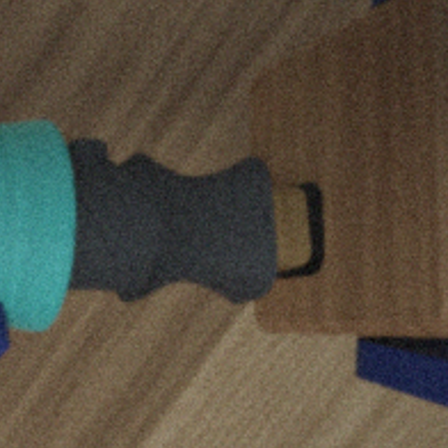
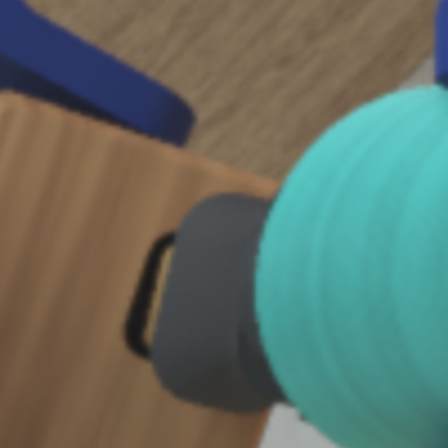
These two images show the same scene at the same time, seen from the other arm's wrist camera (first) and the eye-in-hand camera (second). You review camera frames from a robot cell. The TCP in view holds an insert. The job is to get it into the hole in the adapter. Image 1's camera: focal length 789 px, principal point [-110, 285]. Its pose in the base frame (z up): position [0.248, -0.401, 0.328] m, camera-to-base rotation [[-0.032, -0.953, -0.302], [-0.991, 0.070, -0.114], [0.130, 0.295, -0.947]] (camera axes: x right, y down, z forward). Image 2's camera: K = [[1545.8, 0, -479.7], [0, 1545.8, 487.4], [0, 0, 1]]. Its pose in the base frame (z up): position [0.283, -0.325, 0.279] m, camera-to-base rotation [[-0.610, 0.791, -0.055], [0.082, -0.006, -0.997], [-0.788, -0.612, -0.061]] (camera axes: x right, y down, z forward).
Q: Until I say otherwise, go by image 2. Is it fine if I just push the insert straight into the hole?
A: No. Roll the insert 6 deg clockwise, as seen from its rear end. Then push it straight in.
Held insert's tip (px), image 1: [283, 232]
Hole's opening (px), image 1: [292, 231]
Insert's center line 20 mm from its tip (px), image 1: [149, 228]
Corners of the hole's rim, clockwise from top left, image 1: [264, 194], [321, 179], [324, 273], [265, 278]
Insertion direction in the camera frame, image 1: [0.99, 0.01, 0.14]
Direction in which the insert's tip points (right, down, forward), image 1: [0.99, 0.01, 0.14]
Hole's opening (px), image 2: [198, 307]
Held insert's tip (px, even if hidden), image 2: [206, 307]
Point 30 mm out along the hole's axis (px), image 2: [376, 285]
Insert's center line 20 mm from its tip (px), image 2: [318, 293]
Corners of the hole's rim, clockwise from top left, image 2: [159, 225], [279, 266], [236, 388], [117, 348]
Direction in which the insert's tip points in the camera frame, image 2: [-0.03, -0.06, 1.00]
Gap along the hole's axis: 1.1 mm
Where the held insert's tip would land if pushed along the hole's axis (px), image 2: [201, 308]
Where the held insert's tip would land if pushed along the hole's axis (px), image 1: [291, 232]
